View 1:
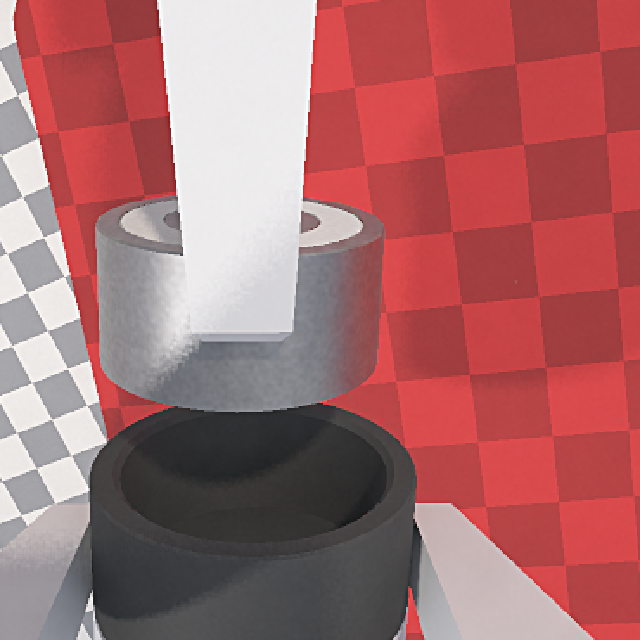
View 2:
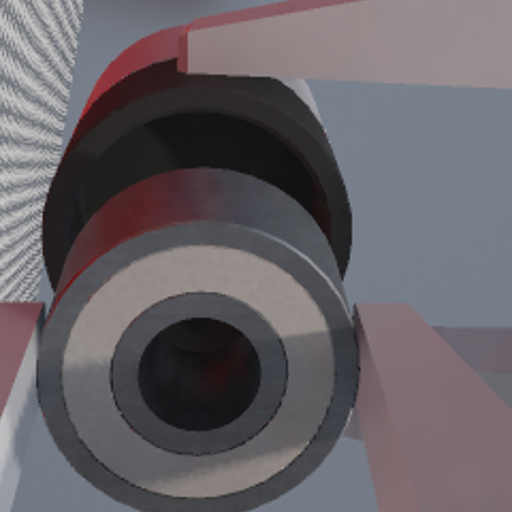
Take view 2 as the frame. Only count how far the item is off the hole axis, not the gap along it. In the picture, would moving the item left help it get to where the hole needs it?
Yes
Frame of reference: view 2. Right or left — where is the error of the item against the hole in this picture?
Right
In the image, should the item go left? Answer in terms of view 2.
Yes
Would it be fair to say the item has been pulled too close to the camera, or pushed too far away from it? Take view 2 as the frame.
pushed
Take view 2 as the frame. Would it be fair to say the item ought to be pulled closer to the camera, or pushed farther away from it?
pulled
